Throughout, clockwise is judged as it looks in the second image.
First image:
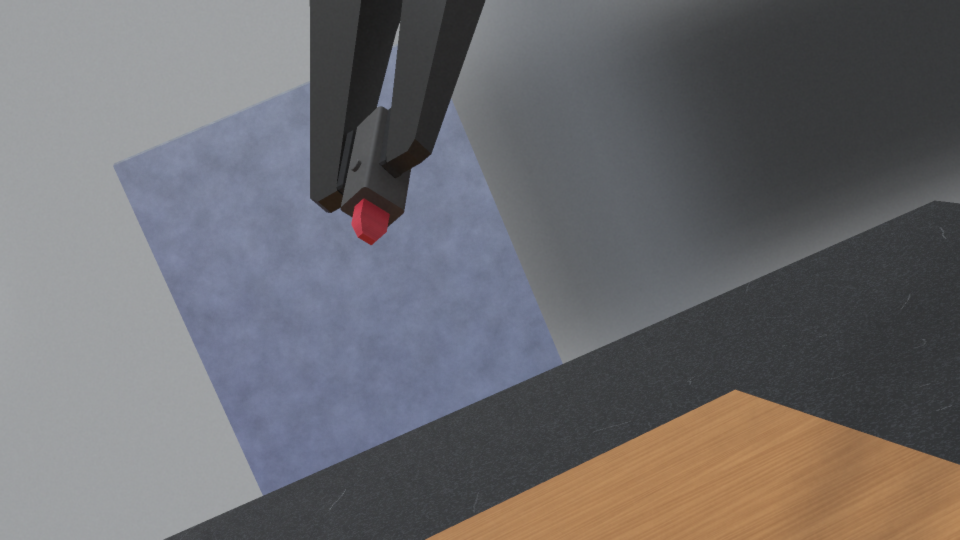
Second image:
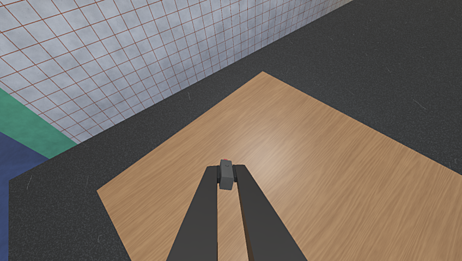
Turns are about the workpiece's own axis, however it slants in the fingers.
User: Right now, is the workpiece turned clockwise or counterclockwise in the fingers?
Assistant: Clockwise
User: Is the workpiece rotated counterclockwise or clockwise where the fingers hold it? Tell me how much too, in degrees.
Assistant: Clockwise, 12°
